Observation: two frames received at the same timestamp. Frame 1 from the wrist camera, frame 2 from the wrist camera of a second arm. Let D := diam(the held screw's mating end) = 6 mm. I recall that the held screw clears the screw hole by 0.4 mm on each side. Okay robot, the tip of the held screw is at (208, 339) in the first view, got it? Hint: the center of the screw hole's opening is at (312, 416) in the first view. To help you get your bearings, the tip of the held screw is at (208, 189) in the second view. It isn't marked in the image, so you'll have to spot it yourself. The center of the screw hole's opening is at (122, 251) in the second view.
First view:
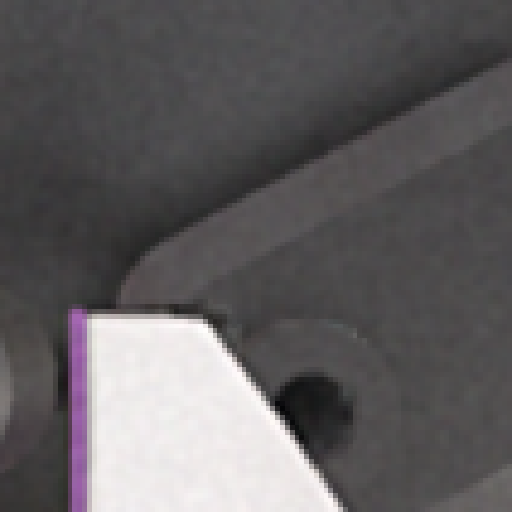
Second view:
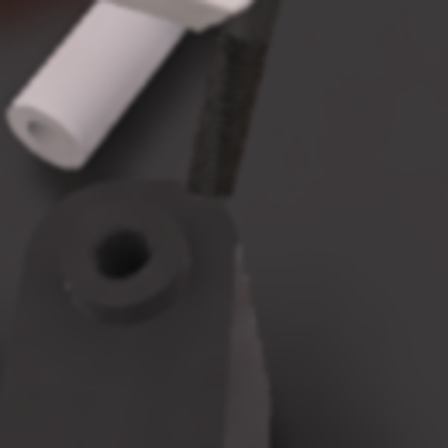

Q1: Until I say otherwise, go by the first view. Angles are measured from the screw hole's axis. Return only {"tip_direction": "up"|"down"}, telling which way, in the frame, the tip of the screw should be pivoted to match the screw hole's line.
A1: {"tip_direction": "up"}
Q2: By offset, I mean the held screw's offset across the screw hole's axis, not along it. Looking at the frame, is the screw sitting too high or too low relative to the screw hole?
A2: Too high
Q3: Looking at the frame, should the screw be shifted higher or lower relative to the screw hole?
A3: Lower
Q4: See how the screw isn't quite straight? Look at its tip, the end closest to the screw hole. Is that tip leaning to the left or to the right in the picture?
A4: Right
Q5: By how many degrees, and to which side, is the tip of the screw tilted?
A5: 28° to the right
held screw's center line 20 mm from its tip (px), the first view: (92, 358)
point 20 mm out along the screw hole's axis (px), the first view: (357, 473)
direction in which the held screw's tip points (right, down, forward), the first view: [0.47, -0.15, 0.87]
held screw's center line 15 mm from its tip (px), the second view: (235, 78)
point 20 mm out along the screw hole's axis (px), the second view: (89, 148)
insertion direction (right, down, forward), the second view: [0.06, 0.68, 0.73]
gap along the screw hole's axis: 5.4 mm
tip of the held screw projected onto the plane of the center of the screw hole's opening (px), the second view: (214, 215)
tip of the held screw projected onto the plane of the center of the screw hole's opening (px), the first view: (202, 329)
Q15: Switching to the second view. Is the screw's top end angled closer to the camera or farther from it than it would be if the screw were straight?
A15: It's angled farther from the camera.
